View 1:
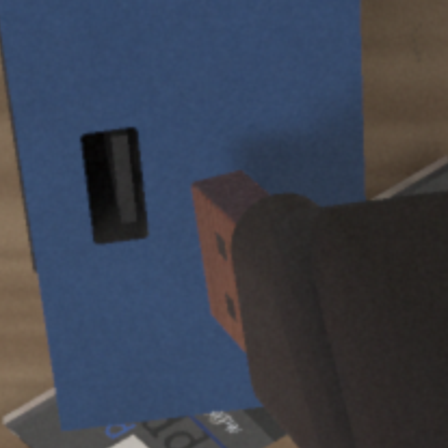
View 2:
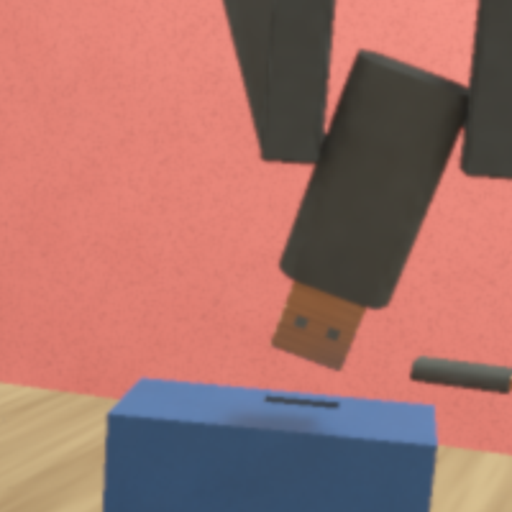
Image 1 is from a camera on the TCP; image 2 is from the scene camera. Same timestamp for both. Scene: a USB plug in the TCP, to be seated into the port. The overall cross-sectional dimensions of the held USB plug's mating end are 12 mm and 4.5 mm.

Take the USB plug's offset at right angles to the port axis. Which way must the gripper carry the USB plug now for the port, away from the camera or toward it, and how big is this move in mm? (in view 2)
Away from the camera, 8 mm.
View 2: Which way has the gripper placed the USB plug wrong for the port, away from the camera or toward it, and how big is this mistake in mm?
Toward the camera, 8 mm.
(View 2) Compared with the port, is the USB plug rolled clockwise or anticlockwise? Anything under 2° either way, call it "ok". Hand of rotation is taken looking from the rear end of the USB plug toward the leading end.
ok
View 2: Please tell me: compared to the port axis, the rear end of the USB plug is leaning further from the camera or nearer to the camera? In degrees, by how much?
Nearer, 14°
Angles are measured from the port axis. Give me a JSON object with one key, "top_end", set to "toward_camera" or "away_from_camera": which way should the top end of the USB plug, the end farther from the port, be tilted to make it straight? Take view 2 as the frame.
{"top_end": "away_from_camera"}
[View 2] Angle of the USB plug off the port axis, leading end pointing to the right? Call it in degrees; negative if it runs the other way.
-15
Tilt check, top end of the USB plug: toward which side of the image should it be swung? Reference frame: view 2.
Left
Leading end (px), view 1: (226, 242)
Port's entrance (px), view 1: (115, 187)
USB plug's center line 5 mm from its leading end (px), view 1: (250, 266)
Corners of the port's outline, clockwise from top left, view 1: (79, 134), (137, 126), (149, 238), (93, 245)
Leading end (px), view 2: (306, 354)
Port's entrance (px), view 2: (302, 402)
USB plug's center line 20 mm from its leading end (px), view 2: (350, 240)
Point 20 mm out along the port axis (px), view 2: (312, 281)
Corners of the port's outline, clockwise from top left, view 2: (266, 395), (340, 402), (338, 408), (263, 401)
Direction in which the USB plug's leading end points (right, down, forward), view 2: [-0.30, 0.82, 0.49]
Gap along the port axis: 9 mm
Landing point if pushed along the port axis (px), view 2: (301, 412)
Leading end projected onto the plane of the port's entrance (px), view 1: (205, 170)
